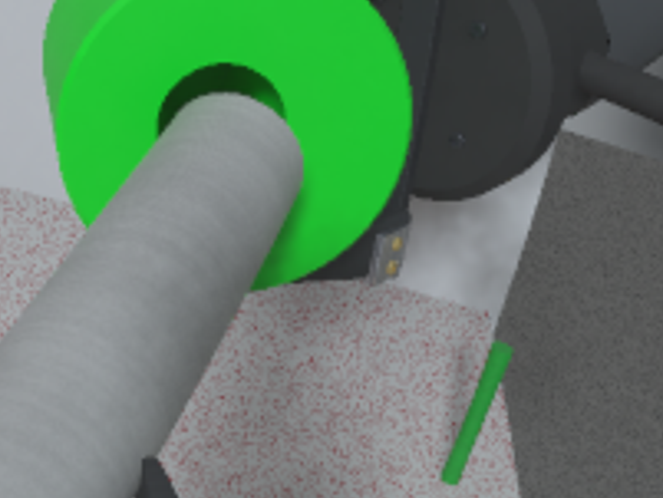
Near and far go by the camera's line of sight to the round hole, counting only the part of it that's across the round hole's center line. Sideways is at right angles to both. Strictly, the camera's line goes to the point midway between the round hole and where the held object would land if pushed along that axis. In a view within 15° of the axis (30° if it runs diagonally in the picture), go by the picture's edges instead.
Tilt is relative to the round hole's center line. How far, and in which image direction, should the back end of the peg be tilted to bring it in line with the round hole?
29.7° to the right
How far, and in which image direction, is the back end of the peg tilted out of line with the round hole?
29.7° to the left
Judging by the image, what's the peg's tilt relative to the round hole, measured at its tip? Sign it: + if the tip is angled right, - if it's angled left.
29.7°
